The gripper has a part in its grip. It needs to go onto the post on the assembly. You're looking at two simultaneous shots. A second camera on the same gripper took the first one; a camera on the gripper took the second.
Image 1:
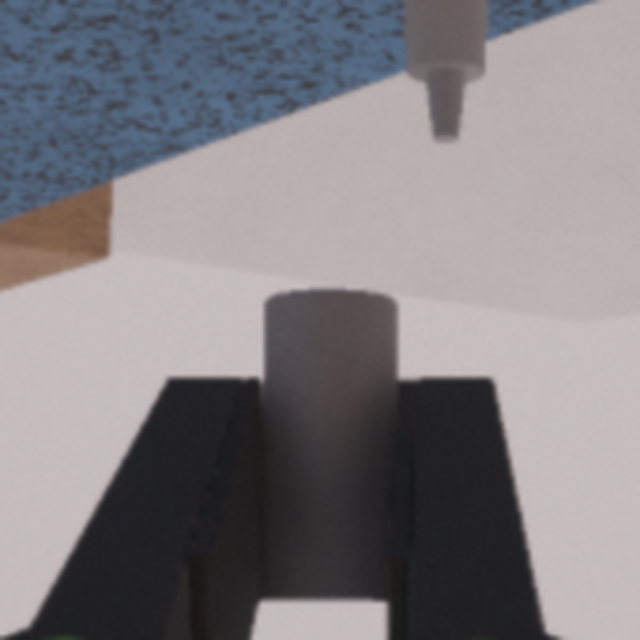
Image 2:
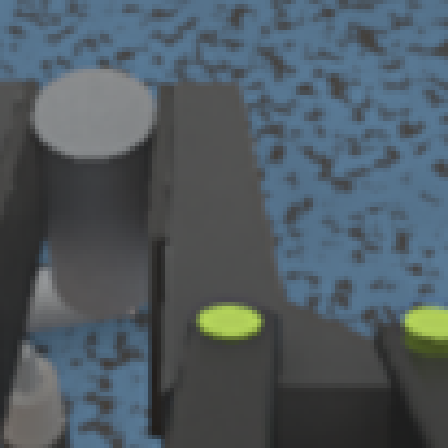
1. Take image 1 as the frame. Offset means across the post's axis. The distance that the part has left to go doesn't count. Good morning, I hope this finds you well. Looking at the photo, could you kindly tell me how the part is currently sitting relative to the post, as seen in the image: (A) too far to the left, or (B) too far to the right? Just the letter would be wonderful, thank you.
A
